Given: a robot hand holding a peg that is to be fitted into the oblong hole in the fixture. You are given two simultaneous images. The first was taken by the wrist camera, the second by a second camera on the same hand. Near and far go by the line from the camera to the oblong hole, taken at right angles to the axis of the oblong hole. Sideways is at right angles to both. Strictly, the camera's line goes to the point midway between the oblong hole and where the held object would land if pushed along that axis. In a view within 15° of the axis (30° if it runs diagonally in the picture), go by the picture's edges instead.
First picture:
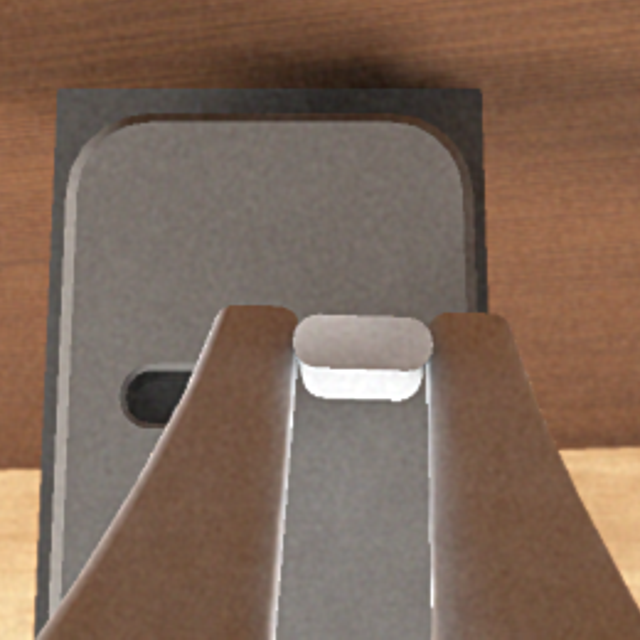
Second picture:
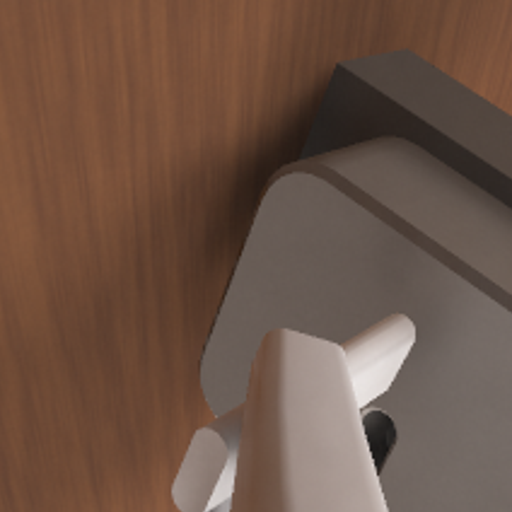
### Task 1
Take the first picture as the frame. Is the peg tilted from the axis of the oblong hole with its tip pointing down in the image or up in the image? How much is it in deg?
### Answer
up, 1°

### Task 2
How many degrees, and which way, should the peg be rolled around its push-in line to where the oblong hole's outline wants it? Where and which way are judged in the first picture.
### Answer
2° counterclockwise.

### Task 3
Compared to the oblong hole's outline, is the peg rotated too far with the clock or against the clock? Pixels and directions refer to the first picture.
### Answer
with

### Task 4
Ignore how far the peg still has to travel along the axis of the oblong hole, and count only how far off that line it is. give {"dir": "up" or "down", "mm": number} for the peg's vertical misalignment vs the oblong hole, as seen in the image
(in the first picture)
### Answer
{"dir": "up", "mm": 1.3}

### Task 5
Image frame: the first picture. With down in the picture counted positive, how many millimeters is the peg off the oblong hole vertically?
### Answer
-1.3 mm

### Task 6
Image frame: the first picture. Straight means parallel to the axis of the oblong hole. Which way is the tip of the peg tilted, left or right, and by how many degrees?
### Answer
Right, 2 degrees

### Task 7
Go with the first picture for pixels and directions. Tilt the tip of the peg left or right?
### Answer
Left
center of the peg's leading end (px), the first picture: x=361, y=375
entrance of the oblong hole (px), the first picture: x=187, y=395
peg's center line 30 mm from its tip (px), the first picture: x=362, y=343
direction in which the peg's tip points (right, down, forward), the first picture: [0.00, 0.35, 0.94]
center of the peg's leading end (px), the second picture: x=387, y=353
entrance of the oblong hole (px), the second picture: x=365, y=450
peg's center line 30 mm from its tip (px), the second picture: x=206, y=469
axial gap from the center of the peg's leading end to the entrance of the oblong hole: 4.7 mm
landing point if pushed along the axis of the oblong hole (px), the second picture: x=410, y=341
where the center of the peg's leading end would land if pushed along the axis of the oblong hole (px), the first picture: x=359, y=381
